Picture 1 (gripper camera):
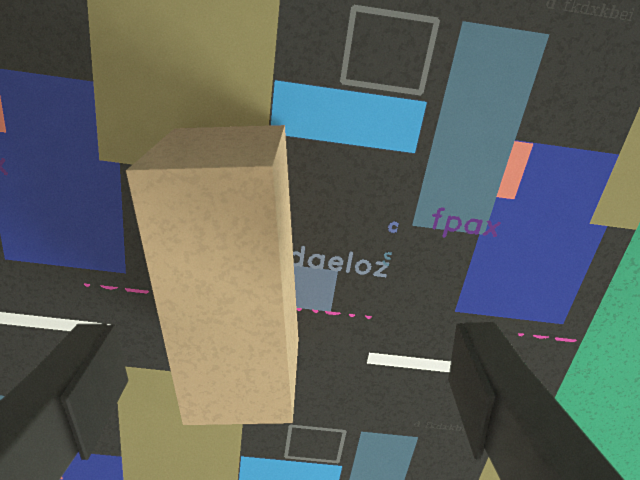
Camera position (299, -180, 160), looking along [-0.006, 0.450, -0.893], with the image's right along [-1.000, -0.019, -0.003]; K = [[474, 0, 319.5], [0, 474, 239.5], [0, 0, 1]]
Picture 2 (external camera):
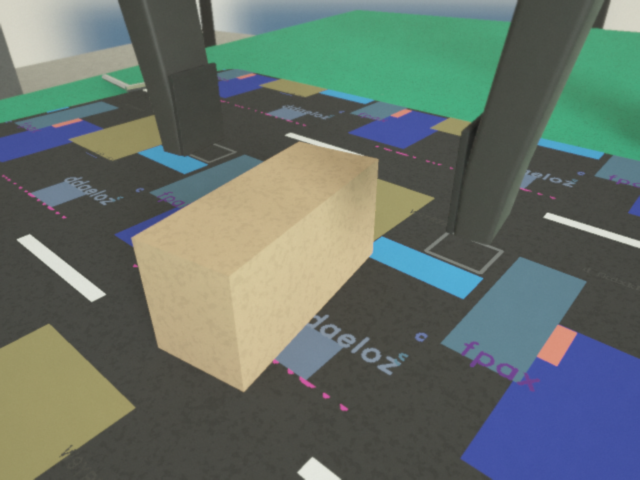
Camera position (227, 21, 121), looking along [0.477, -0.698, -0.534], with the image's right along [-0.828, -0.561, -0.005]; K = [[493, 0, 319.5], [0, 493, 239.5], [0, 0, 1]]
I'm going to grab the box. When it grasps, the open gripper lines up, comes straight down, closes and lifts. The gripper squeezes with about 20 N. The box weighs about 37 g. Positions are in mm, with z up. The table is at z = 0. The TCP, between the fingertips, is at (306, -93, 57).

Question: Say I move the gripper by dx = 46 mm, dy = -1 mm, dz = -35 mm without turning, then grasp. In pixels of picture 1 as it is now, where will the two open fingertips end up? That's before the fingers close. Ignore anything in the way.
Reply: (24, 278) and (290, 277)

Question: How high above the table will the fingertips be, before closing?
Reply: 21 mm

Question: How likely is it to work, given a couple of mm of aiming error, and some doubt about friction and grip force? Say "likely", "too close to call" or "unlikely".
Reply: too close to call

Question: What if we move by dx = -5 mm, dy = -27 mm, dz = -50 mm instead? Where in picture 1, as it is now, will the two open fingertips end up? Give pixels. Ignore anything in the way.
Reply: (178, 194) and (443, 193)
